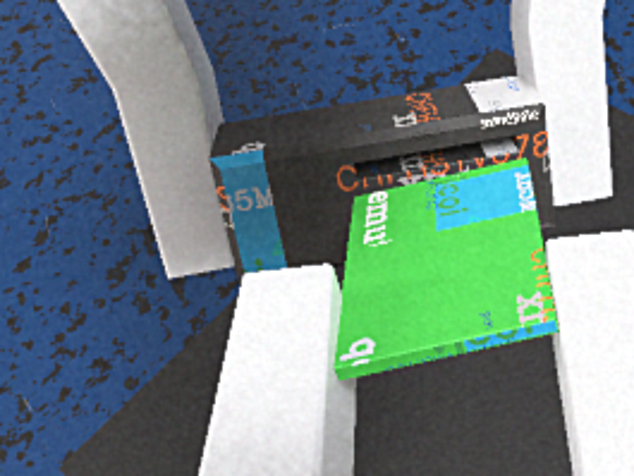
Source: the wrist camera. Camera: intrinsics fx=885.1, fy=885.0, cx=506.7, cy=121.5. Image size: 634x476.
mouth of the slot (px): [438, 157]
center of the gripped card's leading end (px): [441, 183]
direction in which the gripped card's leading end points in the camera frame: [-0.08, -0.49, 0.87]
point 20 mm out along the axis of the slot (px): [458, 214]
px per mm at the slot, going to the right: 6.7
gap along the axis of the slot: 12.3 mm
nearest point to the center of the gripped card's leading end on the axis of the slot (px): [450, 190]
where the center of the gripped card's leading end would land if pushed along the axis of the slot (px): [430, 150]
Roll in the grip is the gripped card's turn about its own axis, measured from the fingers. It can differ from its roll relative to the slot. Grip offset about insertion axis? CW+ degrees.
-8.0°
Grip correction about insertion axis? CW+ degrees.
+8.0°
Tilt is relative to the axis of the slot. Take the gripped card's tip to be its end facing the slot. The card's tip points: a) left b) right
b
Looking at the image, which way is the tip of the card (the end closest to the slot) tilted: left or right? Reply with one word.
right
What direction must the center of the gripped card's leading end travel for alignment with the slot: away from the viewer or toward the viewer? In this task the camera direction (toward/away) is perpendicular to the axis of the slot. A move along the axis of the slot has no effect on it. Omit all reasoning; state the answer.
away
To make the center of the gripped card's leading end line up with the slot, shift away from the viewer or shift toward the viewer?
away
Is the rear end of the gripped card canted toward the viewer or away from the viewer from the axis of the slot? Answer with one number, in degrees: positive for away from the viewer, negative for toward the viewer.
+7.3
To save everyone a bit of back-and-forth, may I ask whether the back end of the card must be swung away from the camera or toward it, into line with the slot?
Toward
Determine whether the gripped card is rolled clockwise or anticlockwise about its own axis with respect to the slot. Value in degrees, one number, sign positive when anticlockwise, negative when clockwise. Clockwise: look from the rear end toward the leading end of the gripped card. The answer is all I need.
+8.0
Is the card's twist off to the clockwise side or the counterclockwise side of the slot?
counterclockwise
